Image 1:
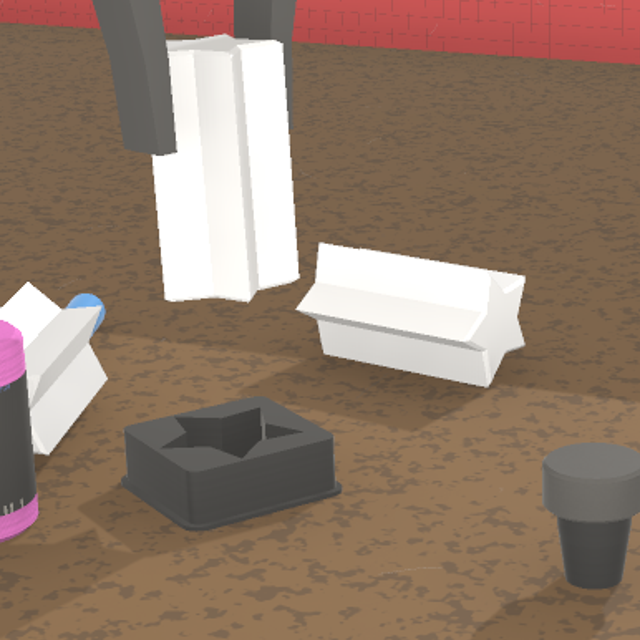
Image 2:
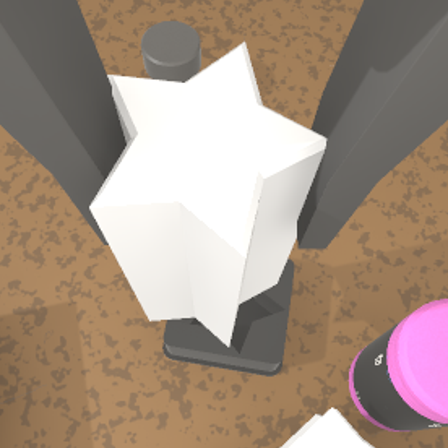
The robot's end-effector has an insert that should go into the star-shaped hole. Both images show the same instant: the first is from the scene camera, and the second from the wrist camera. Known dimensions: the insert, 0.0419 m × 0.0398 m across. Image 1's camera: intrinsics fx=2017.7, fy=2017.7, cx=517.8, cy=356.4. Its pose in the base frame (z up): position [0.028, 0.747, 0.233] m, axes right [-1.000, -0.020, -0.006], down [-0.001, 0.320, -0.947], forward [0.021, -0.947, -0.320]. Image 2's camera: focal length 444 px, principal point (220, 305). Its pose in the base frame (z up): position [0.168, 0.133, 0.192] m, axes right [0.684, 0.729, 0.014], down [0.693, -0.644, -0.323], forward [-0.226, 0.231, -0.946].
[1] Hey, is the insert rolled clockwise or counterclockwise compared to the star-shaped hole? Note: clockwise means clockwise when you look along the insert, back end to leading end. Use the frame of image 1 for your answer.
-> Counterclockwise

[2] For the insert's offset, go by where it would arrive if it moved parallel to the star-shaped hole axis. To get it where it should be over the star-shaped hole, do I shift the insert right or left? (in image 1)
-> left

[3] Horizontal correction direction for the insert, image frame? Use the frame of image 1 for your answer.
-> left

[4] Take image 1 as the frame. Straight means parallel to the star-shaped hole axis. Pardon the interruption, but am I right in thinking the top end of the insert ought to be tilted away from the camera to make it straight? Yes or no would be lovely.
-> No

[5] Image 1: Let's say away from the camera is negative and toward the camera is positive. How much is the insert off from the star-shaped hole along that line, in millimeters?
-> -12.6 mm

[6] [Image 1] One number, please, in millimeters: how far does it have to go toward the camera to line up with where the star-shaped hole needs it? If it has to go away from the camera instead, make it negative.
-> +12.6 mm

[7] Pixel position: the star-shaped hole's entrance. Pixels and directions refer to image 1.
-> (228, 432)

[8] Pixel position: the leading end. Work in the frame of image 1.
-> (226, 287)

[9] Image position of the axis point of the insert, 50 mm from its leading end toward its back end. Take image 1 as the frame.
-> (212, 122)

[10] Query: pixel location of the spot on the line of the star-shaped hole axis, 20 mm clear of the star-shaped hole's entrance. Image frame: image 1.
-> (224, 369)

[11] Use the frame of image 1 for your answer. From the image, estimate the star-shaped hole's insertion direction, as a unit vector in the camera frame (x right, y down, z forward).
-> [0.01, 0.95, 0.32]

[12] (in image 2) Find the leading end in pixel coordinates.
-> (208, 283)

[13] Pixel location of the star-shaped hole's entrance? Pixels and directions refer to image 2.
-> (230, 300)

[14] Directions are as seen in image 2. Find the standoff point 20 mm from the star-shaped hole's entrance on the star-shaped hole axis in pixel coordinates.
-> (232, 282)

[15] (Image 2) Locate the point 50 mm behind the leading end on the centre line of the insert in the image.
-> (206, 206)

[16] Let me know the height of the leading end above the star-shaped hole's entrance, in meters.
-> 0.0416 m

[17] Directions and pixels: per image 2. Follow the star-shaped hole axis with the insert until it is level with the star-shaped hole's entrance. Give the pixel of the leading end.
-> (209, 321)

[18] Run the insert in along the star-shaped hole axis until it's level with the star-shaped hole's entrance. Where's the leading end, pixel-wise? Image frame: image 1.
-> (233, 417)
